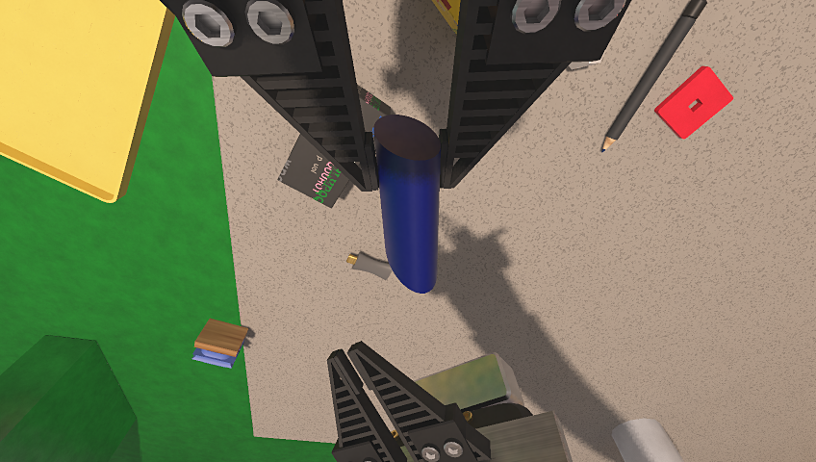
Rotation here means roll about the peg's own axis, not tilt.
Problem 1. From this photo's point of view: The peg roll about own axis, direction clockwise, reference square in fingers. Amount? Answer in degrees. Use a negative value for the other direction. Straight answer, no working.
-14
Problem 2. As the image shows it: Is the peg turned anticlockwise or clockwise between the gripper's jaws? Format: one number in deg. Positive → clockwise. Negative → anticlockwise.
-14
